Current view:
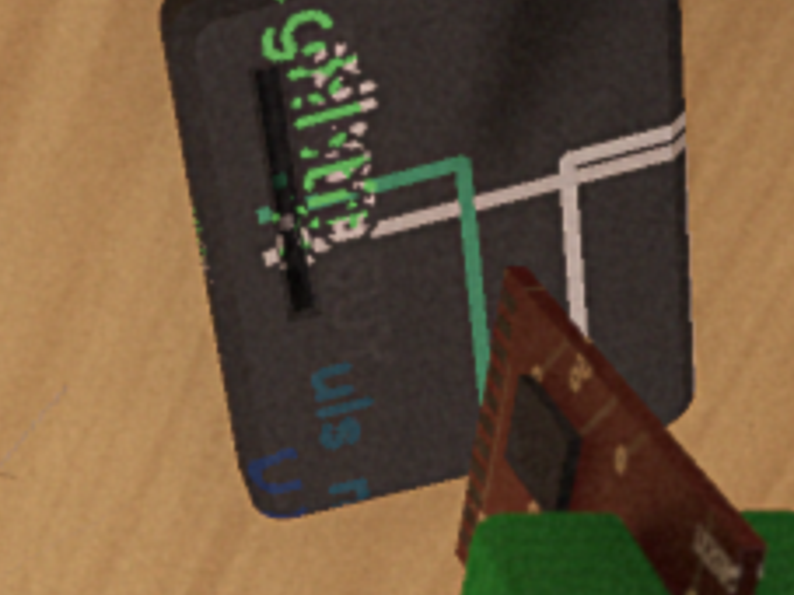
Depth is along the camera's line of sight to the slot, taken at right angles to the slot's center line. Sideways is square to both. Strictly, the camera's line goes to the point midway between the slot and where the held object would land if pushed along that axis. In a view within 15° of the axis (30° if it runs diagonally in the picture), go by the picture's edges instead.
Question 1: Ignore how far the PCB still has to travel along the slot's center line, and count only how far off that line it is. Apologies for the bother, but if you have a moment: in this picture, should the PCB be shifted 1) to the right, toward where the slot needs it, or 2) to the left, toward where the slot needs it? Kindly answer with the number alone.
2

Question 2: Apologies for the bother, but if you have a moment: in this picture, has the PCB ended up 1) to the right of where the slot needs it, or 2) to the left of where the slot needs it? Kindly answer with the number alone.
1

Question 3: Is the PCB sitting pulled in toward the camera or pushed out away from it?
Pushed out away from the camera, 5.9 mm.

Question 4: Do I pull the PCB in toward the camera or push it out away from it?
Pull it in toward the camera, 5.9 mm.

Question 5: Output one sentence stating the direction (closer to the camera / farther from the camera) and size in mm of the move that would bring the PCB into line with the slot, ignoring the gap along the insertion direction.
Move it 5.9 mm closer to the camera.

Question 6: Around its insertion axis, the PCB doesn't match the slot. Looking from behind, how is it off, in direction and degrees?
Clockwise by 16°

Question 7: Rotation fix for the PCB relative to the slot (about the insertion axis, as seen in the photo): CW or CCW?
CCW

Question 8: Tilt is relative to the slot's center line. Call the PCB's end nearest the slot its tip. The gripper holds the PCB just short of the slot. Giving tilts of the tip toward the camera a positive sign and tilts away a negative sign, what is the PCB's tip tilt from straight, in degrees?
-6°

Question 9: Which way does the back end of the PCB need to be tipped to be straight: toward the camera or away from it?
The back end needs to be tipped away from the camera.

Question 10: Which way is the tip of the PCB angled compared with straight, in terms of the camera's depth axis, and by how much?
Away from the camera, 6°
